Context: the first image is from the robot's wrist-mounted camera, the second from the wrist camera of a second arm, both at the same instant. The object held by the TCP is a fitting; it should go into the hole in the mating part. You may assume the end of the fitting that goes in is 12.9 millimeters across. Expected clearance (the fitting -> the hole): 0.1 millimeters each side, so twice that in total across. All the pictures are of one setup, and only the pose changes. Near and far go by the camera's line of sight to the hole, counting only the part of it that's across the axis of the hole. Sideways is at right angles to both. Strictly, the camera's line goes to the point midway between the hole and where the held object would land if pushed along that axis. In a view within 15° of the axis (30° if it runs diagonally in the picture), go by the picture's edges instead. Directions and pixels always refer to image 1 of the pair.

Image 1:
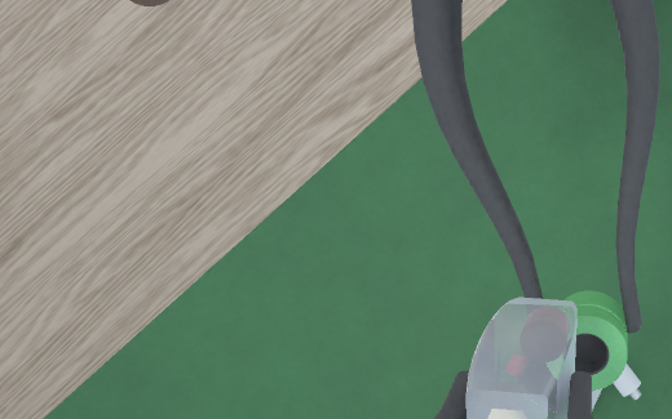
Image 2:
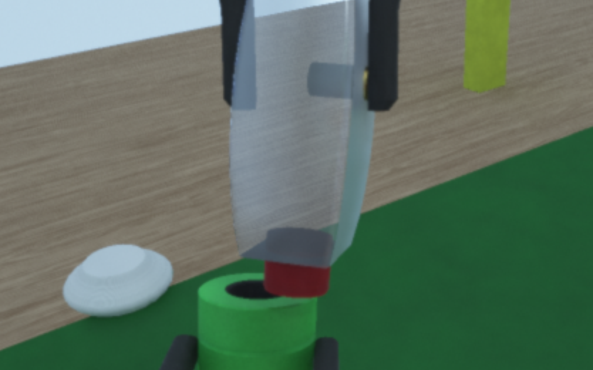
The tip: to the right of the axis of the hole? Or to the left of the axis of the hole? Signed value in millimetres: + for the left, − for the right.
13
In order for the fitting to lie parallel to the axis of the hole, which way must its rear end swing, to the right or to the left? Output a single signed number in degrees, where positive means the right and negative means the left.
2
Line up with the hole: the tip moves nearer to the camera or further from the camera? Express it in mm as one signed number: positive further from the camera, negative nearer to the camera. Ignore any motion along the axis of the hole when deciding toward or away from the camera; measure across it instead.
9
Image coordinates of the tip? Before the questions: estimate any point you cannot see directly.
(548, 325)
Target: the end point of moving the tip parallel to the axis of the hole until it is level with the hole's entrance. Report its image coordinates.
(550, 319)
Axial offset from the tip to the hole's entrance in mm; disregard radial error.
4 mm

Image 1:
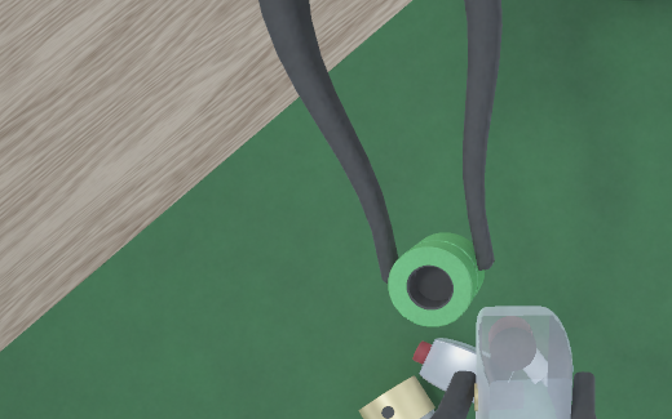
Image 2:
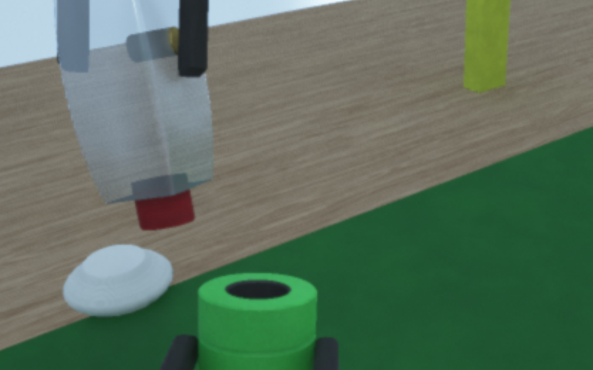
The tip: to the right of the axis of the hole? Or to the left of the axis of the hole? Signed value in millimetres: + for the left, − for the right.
-28
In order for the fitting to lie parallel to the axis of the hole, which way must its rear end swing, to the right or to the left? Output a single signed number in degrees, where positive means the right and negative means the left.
-9
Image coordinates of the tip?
(510, 336)
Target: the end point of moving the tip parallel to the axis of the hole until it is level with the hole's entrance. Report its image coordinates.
(514, 324)
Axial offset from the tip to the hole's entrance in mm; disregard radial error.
10 mm

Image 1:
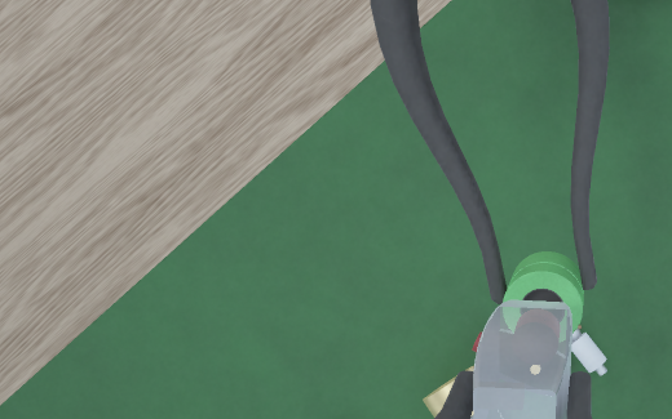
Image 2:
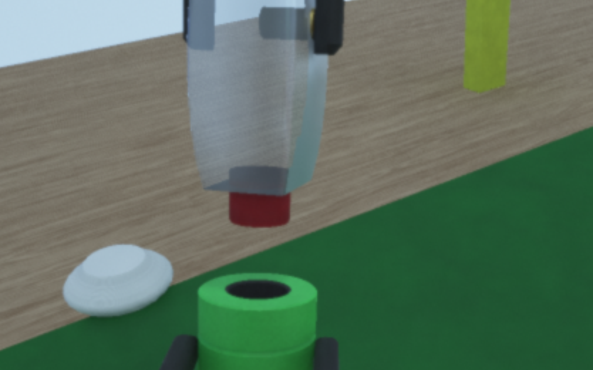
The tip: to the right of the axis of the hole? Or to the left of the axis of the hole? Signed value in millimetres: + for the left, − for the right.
0
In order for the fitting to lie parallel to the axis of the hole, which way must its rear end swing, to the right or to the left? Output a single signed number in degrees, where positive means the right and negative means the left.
0
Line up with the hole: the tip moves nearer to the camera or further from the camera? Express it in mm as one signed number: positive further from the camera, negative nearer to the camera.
0
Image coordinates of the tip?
(538, 328)
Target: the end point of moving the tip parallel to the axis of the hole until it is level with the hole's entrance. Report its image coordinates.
(542, 309)
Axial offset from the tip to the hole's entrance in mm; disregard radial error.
15 mm

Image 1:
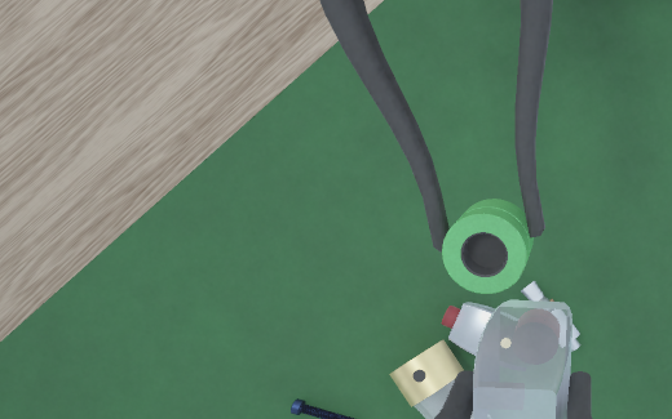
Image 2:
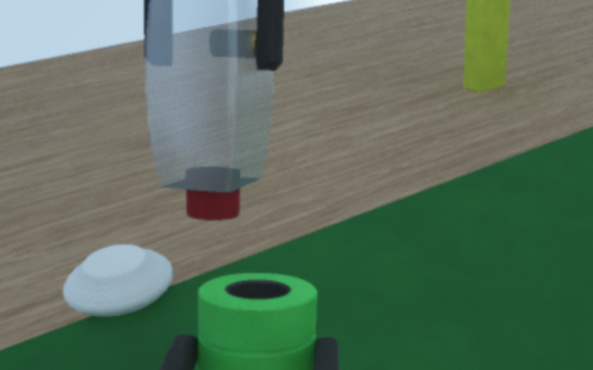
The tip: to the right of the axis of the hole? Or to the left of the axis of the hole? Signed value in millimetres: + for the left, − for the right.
-23
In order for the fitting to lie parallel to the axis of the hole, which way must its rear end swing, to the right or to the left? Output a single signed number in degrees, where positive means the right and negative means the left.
0
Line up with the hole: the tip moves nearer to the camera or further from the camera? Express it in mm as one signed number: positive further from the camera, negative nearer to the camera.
-12
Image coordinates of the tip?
(538, 328)
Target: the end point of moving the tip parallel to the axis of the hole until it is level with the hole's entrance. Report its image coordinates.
(541, 313)
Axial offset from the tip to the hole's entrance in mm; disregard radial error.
11 mm

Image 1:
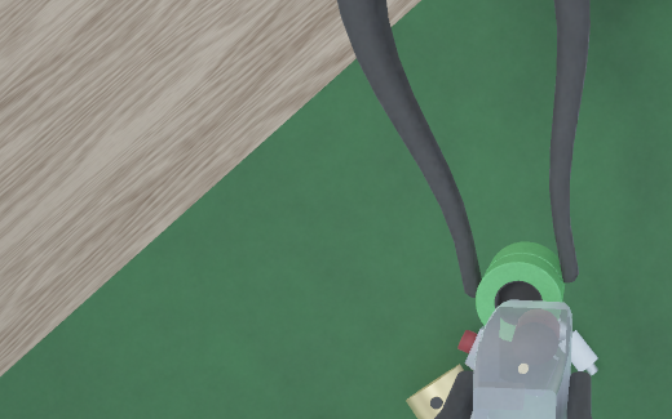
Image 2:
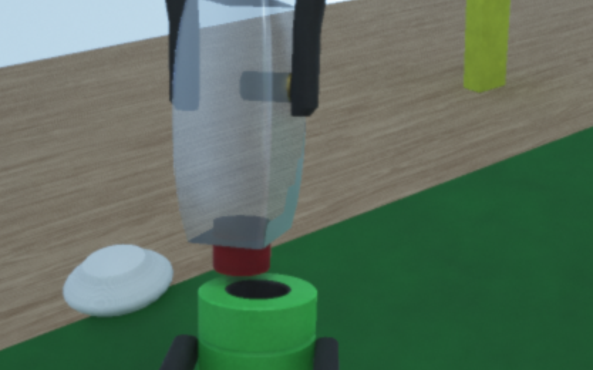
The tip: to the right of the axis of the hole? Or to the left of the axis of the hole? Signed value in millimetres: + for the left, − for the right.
-7
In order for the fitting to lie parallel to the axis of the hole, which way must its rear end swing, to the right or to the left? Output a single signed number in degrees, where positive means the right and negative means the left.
0
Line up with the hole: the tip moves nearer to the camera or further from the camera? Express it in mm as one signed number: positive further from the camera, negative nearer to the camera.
-5
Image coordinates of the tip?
(538, 328)
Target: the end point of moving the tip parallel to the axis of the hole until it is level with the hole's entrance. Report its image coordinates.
(539, 325)
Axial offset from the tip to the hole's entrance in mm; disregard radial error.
2 mm

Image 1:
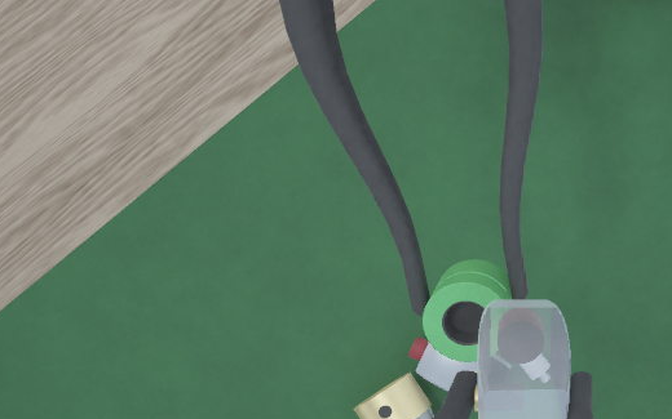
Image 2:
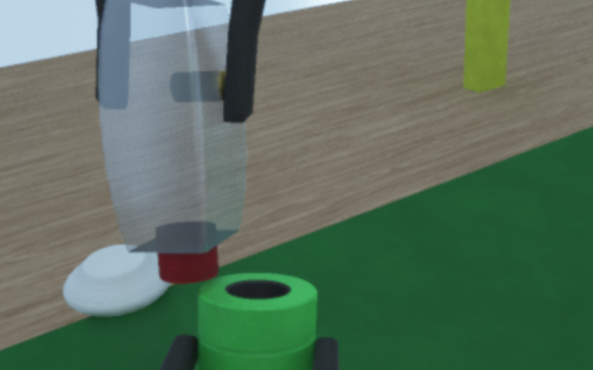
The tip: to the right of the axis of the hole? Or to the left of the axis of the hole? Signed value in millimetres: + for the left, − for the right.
-15
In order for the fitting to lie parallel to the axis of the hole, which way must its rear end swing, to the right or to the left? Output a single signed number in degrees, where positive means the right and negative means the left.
-4
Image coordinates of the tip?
(520, 326)
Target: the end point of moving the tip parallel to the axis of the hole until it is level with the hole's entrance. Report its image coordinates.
(520, 324)
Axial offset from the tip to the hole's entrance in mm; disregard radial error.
1 mm
